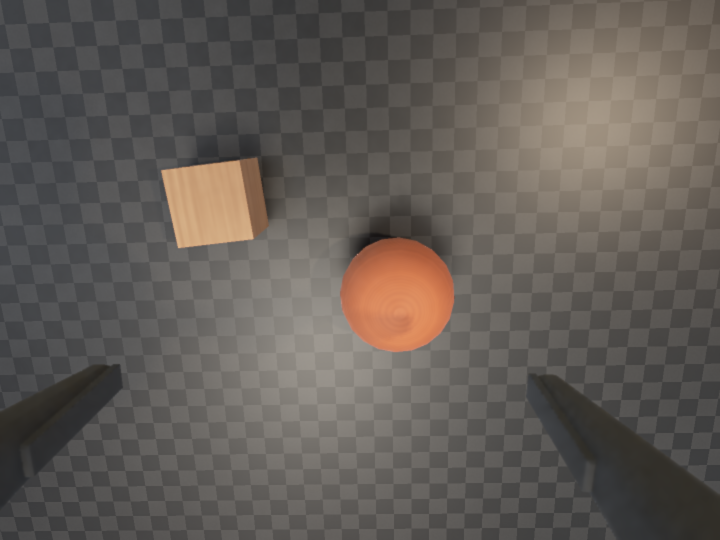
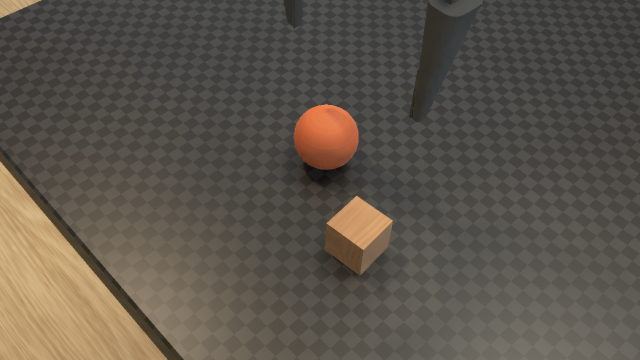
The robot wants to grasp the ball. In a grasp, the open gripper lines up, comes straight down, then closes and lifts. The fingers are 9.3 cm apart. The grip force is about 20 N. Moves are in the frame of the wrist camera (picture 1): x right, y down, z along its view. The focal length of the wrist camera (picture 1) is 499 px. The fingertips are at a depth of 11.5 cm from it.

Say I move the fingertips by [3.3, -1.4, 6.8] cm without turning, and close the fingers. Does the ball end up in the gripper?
Yes

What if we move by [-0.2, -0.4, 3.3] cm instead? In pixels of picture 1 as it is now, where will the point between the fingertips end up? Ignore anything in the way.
[324, 343]

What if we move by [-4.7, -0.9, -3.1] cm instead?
[28, 368]

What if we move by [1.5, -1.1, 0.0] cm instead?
[388, 333]

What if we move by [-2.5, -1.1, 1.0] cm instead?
[226, 325]

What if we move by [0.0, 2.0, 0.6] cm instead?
[324, 457]

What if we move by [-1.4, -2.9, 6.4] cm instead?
[297, 259]

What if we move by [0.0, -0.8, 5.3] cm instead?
[334, 320]

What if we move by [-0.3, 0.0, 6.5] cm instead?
[328, 340]
